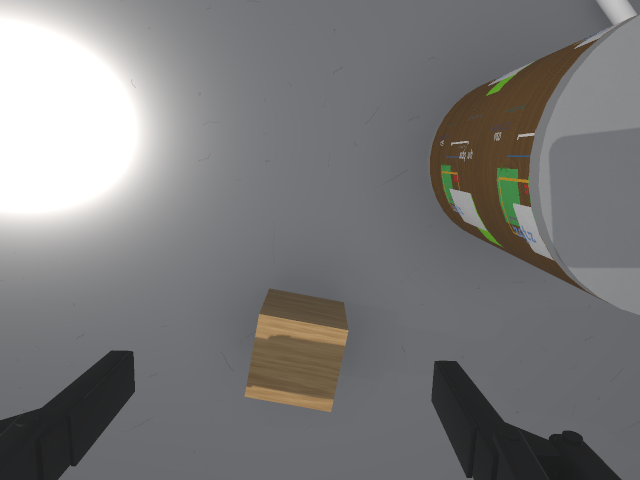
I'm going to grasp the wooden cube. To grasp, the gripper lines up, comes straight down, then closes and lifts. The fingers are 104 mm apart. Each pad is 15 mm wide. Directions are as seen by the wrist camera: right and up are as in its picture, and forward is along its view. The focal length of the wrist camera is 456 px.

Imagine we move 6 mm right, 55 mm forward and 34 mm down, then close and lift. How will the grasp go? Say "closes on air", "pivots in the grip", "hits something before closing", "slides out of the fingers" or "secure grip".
closes on air
